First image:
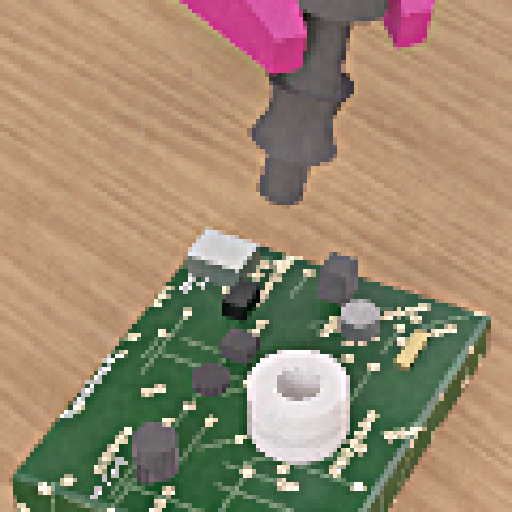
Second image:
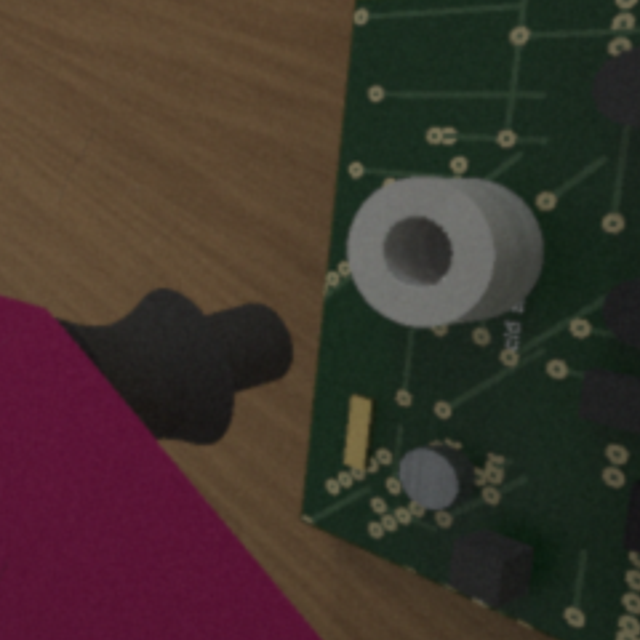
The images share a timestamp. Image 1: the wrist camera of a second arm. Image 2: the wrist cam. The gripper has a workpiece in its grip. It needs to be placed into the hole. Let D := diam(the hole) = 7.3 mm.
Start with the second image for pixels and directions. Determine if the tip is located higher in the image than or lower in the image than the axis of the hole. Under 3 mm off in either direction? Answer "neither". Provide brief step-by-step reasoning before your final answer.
Tip at (265, 340), hole at (416, 252)
Gap along the axis ≈ 29.9 mm
Pushed straight in, it lands at (463, 314)
Its miss has a component of 66.3 px down in the image
Scale that way ≈ 9.98 px/mm
Offset = 66.3 / 9.98 = 6.6 mm
Final answer: lower

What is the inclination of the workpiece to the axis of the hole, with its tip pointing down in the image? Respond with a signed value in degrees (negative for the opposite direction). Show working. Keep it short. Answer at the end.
Tip at (265, 340)
10 mm back along its center line: (163, 371)
If it were straight, that would be at (178, 351)
The difference has a component of 19.7 px down in the image
At about 13.2 px/mm, that's 19.7 / 13.2 = 1.5 mm
Its tail end leans asin(1.5 / 10) = 9° that way, so its tip points up in the image
Final answer: -9

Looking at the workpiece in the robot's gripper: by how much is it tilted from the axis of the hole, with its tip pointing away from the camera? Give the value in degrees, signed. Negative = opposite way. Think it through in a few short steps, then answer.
Tip at (265, 340)
10 mm back along its center line: (163, 371)
If it were straight, that would be at (178, 351)
The difference has a component of 20.8 px away from the camera
At about 9.65 px/mm, that's 20.8 / 9.65 = 2.2 mm
Its tail end leans asin(2.2 / 10) = 13° that way, so its tip points towards the camera
Final answer: -13

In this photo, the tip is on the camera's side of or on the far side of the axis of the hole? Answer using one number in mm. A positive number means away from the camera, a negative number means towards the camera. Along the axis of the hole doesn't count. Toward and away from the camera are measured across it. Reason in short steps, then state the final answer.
The second image: tip at (265, 340), hole at (416, 252)
The first image: tip at (279, 193), hole at (298, 383)
Let g be the gap along the axis, d the offset away from the second image's camera, and s the offset downward in the second image
s ≈ 6.6 mm
In the second image it looks 11.4 mm out along the axis: 0.5 g + 0.86 d - 0.05 s = 11.4
In the first image it looks 26.9 mm out along the axis: 0.74 g - 0.12 d + 0.67 s = 26.9
Solving: g = 29.8 mm, d = -3.7 mm
Final answer: -3.7
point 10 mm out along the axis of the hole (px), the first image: (298, 333)
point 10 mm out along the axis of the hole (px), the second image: (357, 255)
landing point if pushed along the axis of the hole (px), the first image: (281, 351)

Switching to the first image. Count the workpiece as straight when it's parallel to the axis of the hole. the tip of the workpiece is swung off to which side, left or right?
left

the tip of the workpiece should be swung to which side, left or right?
right
